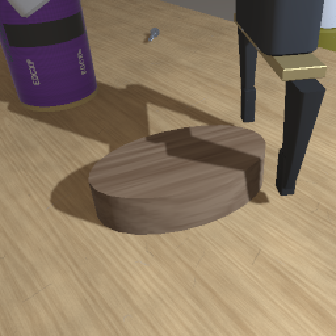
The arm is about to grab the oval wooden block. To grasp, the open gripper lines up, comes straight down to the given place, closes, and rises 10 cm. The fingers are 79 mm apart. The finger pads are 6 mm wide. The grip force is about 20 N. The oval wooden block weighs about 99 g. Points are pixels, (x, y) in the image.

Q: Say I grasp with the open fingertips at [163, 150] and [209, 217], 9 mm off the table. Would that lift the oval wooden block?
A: Yes
